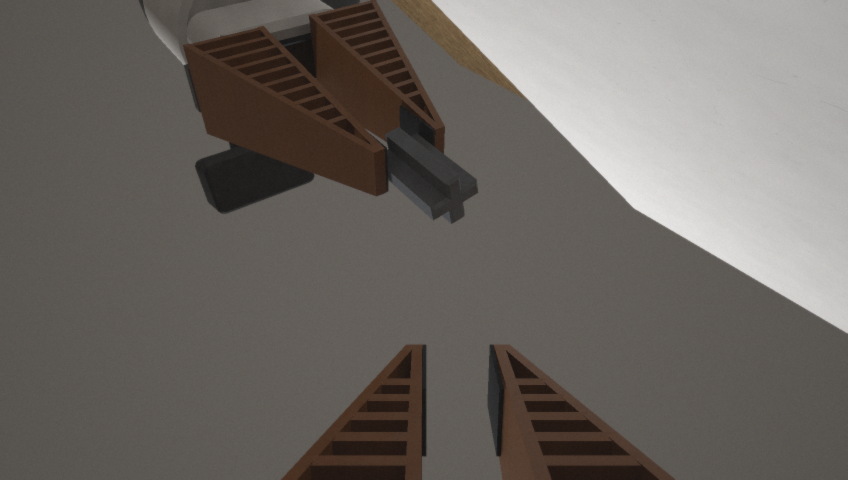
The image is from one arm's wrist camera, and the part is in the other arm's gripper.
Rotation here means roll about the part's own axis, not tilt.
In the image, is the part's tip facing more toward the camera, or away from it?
toward
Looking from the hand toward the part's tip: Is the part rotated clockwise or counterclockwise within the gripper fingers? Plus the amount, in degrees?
clockwise, 11°
